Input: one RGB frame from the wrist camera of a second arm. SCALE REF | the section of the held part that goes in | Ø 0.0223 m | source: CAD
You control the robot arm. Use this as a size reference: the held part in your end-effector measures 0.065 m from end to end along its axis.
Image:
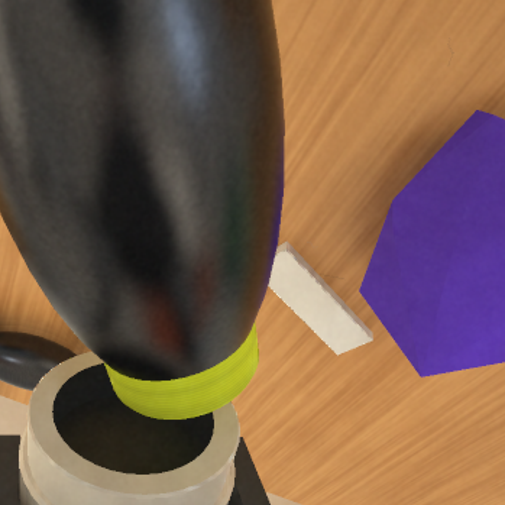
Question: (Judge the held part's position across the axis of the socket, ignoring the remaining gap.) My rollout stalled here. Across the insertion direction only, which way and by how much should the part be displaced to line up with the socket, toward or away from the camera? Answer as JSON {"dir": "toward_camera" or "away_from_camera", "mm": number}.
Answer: {"dir": "toward_camera", "mm": 6}

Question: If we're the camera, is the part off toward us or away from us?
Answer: away from us

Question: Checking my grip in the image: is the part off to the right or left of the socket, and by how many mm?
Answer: Right, 6 mm

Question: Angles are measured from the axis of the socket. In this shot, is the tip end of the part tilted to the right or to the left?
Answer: It's tilted to the right.
